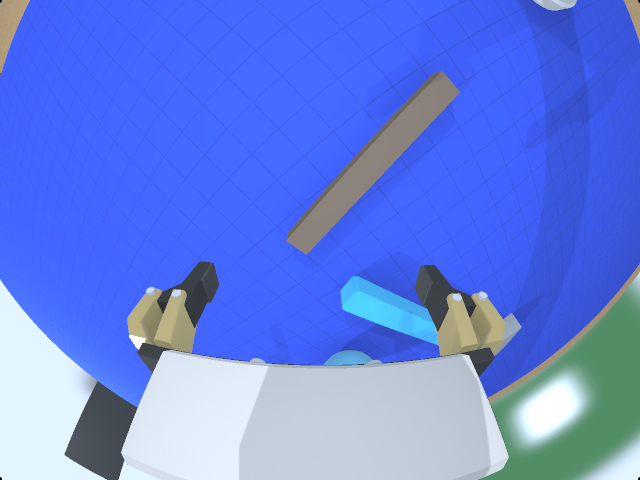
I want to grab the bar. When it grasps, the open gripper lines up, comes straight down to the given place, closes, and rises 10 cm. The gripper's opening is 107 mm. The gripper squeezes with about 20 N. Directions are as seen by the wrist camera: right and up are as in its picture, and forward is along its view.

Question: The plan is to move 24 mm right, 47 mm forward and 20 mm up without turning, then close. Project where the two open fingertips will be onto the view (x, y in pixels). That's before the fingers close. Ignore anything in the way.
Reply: (275, 237) and (422, 239)

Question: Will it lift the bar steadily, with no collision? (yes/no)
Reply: yes

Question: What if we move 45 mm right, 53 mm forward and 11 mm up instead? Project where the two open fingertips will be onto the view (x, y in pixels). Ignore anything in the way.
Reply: (305, 249) and (443, 250)

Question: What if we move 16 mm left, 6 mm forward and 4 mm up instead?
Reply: (196, 263) and (385, 268)

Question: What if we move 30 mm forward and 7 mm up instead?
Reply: (234, 257) and (400, 259)

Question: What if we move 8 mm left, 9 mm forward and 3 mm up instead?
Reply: (210, 266) and (398, 269)

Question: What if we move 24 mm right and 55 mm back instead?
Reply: (216, 299) and (522, 292)

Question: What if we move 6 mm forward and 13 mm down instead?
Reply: (221, 294) and (412, 297)
